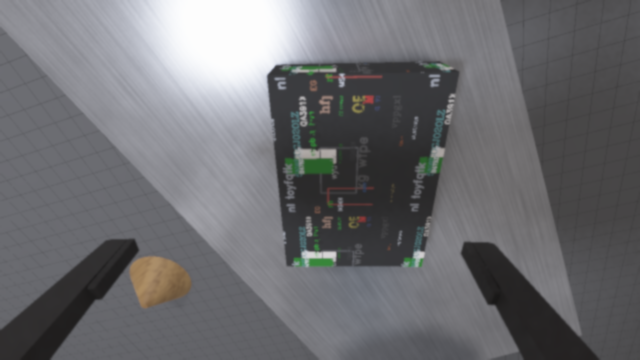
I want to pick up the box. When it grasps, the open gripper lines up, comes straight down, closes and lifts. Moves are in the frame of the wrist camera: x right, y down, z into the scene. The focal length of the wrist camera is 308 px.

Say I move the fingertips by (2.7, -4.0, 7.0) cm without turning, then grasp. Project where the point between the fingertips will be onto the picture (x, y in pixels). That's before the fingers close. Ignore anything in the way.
(356, 146)

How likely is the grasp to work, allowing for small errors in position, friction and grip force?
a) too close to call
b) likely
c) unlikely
b

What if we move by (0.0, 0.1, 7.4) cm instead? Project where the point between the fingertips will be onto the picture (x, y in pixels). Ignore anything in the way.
(307, 219)

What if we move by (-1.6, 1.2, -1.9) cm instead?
(231, 307)

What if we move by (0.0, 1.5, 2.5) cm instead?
(302, 268)

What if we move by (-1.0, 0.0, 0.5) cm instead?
(269, 242)

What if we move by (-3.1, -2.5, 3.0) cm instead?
(228, 170)

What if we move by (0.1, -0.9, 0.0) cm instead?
(301, 216)

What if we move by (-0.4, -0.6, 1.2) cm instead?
(289, 221)
